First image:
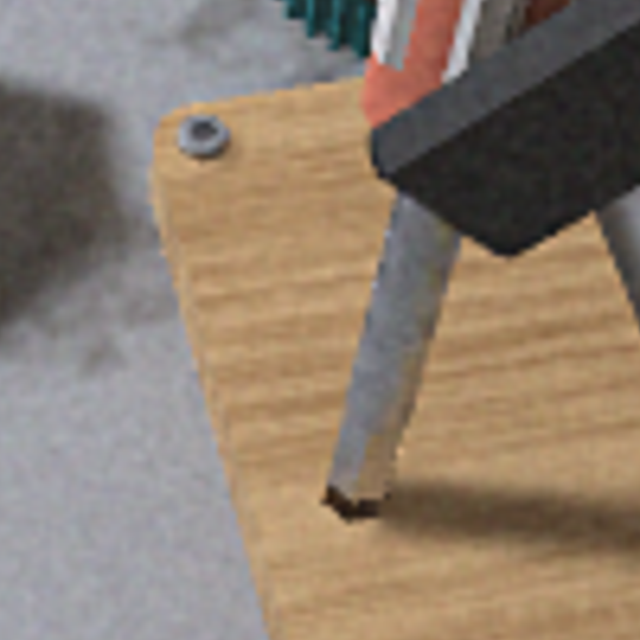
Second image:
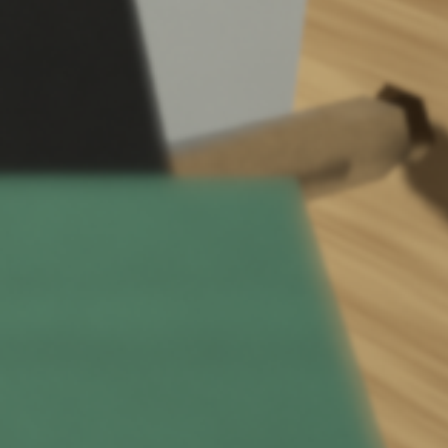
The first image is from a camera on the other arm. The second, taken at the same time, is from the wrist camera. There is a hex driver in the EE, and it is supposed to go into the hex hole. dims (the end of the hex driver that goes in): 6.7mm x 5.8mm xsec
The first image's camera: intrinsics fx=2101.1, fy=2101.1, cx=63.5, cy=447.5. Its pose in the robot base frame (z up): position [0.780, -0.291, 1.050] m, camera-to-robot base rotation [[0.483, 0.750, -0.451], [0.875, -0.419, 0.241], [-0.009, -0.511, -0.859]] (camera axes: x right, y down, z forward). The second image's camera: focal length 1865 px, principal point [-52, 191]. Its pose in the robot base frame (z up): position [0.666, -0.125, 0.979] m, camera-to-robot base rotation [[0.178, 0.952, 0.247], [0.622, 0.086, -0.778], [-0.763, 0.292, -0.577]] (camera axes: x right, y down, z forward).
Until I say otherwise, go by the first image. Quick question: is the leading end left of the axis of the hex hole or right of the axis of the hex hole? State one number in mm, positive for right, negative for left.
0.1
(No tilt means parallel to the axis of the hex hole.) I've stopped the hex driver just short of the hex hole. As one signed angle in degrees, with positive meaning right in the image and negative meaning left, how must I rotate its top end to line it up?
-1.6°
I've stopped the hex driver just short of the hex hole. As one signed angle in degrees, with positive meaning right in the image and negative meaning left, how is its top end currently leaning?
1.6°
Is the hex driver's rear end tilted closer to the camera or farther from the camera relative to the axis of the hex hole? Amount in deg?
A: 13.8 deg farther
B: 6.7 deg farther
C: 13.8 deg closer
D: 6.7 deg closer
A
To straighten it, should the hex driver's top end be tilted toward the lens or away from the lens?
Toward the lens, 13.8 degrees.
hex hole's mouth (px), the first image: [354, 494]
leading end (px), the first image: [358, 481]
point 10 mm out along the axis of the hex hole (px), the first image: [366, 442]
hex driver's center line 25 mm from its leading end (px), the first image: [408, 292]
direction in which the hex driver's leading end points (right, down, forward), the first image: [-0.08, 0.69, 0.72]
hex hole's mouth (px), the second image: [399, 125]
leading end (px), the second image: [376, 136]
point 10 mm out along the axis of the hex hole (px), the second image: [315, 161]
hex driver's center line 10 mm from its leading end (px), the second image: [310, 154]
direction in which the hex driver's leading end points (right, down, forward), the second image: [0.65, -0.15, 0.74]
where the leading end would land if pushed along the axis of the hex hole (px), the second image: [399, 126]
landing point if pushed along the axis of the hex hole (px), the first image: [355, 494]
